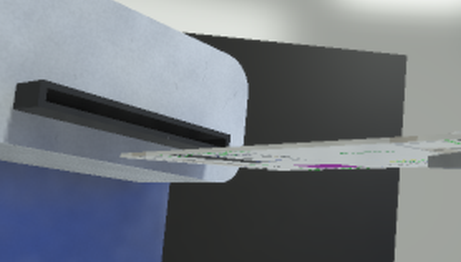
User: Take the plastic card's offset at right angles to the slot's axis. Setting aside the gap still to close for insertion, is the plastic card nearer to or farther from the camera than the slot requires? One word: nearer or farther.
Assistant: farther
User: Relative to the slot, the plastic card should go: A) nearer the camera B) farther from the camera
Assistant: A
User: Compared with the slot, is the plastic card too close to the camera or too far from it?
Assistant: Too far
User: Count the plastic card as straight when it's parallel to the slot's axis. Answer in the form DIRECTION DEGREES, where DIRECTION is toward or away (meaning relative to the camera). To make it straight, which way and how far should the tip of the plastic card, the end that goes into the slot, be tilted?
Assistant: toward 2
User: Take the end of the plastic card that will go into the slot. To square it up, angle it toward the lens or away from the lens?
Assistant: Toward the lens
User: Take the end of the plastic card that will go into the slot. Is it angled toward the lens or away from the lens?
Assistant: Away from the lens
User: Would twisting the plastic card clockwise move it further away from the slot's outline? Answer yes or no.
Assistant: No
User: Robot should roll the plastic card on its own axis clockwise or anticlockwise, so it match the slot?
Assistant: clockwise
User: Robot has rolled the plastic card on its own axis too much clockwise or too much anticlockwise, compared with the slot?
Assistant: anticlockwise
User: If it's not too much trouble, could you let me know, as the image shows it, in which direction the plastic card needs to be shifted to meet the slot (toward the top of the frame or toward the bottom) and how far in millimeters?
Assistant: Toward the top of the frame, 11.6 mm
